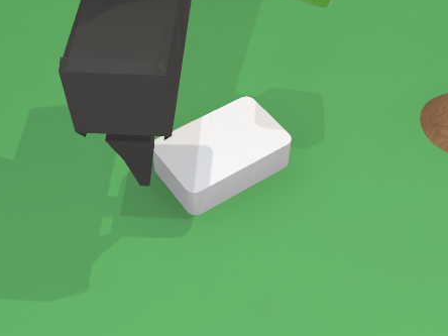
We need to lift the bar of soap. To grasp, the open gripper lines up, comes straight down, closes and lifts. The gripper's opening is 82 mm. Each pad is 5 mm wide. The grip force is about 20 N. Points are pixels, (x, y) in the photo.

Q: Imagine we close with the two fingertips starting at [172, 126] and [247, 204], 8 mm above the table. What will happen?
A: It's held firmly, and lifts cleanly.
